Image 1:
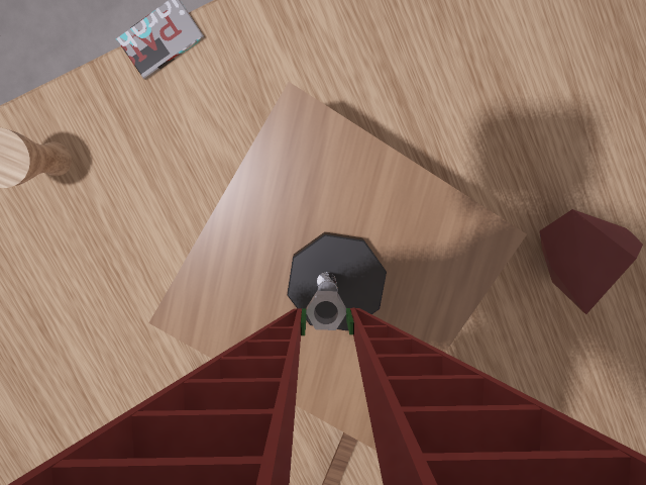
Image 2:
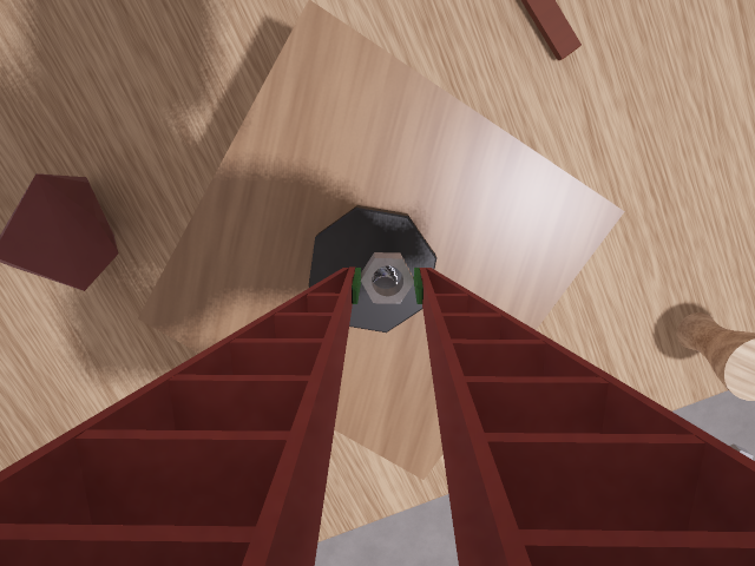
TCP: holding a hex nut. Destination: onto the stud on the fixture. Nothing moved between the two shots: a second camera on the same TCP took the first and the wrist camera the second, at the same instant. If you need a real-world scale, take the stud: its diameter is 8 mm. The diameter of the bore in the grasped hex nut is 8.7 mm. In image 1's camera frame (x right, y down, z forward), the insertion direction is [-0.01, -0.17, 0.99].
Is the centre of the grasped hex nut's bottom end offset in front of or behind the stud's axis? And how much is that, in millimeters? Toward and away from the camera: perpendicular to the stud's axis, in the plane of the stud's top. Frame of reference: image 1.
behind, 5.3 mm
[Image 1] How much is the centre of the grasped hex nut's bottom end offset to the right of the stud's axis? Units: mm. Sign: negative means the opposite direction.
-0.9
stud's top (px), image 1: (327, 290)
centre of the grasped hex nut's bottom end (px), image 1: (326, 307)
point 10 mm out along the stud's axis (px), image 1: (328, 298)
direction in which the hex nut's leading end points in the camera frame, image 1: [0.04, -0.13, 0.99]
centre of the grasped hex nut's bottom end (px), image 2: (386, 274)
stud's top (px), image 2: (384, 288)
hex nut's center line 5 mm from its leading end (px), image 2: (387, 279)
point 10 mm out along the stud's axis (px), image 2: (384, 298)
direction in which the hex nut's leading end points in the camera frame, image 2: [-0.04, -0.29, 0.96]
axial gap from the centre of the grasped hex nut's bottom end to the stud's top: 4.2 mm
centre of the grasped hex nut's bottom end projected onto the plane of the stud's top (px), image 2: (386, 271)
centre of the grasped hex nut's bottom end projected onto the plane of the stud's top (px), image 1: (326, 304)
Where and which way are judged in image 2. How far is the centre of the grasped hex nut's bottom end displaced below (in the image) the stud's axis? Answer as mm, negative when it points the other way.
-5.3
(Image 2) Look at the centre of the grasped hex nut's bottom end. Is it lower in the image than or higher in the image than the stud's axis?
higher
